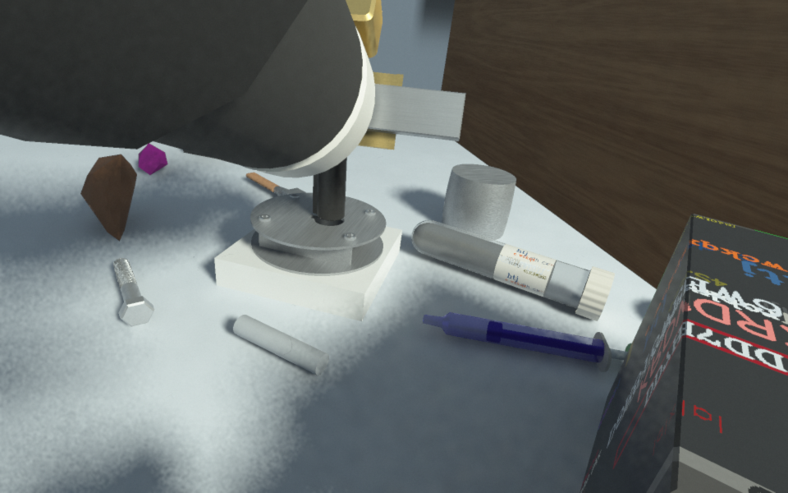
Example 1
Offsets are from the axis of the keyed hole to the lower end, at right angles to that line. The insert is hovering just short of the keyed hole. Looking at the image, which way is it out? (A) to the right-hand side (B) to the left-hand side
A
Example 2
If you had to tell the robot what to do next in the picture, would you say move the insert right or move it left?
I'd say move it left.
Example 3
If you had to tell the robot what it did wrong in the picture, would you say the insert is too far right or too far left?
I'd say it's too far right.
